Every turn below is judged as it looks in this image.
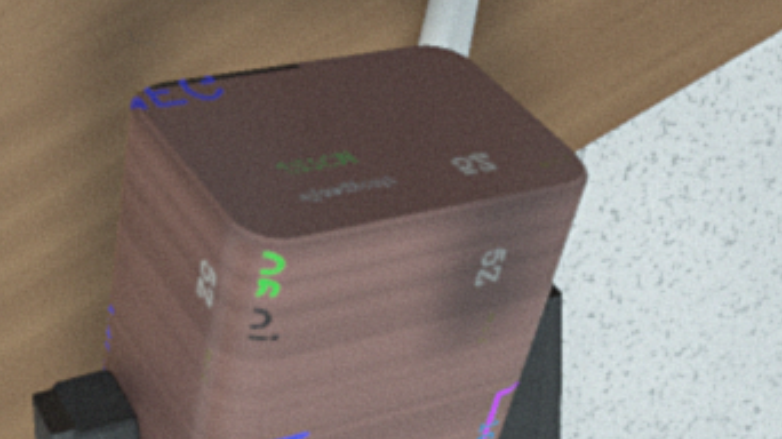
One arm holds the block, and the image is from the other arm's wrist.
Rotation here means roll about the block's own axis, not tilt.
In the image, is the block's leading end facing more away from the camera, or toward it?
Toward
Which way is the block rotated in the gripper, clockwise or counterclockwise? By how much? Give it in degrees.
Counterclockwise, 6.1°
